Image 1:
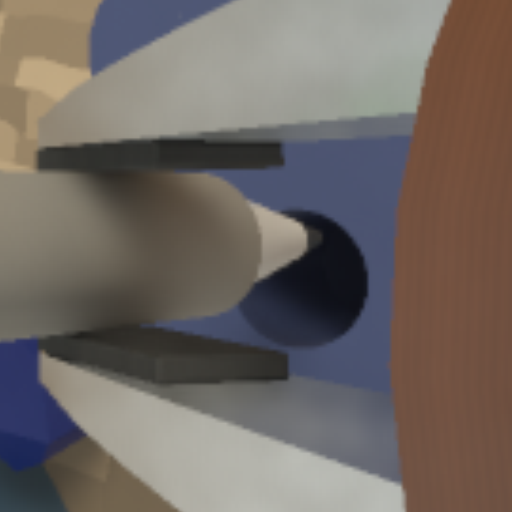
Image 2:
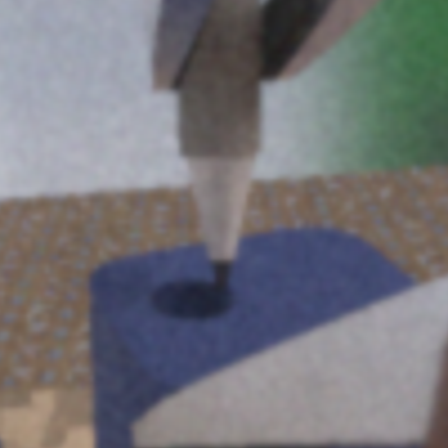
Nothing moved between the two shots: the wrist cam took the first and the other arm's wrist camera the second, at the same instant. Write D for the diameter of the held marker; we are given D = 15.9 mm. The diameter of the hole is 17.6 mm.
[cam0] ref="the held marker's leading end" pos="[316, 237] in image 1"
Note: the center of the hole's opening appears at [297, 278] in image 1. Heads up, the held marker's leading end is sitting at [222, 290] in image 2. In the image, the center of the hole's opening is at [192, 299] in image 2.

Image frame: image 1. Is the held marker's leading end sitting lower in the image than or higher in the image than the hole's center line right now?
higher
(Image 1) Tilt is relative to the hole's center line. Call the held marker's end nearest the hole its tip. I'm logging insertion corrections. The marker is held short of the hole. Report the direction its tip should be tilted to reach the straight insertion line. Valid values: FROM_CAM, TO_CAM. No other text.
FROM_CAM
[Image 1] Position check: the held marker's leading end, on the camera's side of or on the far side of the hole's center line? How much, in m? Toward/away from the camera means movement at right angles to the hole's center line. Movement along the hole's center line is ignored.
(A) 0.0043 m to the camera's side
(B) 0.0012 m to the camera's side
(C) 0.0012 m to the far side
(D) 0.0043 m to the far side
A
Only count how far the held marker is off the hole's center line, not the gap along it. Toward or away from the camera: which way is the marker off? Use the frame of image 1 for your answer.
Toward the camera
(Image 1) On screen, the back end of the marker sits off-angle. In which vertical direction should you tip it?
Down
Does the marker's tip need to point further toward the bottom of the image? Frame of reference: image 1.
No
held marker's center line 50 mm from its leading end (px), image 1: [81, 250]
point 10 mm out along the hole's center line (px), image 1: [272, 282]
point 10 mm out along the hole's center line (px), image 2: [192, 255]
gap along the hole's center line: 0.0032 m
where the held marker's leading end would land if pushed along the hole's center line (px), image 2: [222, 304]
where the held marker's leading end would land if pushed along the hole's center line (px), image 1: [324, 237]
